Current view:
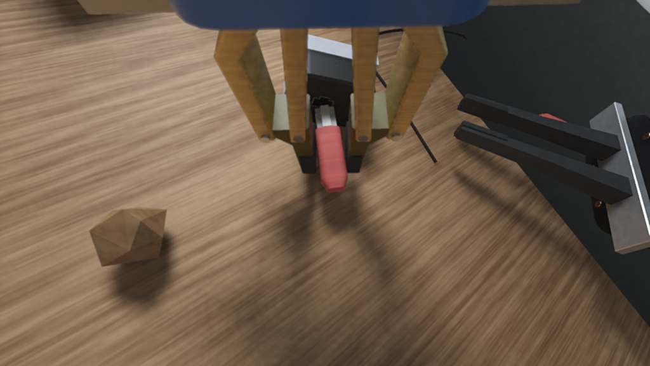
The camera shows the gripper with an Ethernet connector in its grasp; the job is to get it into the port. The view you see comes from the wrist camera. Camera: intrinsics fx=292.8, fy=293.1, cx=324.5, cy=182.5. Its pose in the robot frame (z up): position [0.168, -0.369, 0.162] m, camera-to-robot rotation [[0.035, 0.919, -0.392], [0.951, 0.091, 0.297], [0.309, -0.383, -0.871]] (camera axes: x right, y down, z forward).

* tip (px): (324, 110)
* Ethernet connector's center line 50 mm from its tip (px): (335, 184)
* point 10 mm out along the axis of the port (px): (322, 117)
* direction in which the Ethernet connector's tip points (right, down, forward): [-0.12, -0.92, 0.36]
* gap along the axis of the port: 2.4 mm
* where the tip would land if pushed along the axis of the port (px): (324, 107)
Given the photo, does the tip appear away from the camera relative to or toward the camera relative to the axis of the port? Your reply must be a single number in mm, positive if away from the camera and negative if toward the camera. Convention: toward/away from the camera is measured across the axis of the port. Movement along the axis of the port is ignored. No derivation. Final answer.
+3.7
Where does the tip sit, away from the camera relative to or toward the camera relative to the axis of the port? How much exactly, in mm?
away, 3.7 mm
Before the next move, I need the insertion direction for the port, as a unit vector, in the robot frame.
[-1.00, 0.00, 0.00]
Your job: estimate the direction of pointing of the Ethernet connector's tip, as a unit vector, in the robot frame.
[-1.00, -0.09, 0.00]
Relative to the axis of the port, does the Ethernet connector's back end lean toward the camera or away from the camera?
away
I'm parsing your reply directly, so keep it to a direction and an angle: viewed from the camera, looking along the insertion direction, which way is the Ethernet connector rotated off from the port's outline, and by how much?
counterclockwise 19°
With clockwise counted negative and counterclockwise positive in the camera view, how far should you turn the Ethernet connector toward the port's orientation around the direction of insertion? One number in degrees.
-19°
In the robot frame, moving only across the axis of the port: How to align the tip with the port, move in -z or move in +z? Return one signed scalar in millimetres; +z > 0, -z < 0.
+3.1
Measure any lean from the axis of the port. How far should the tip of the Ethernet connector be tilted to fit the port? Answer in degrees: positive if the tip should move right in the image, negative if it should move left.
+5°
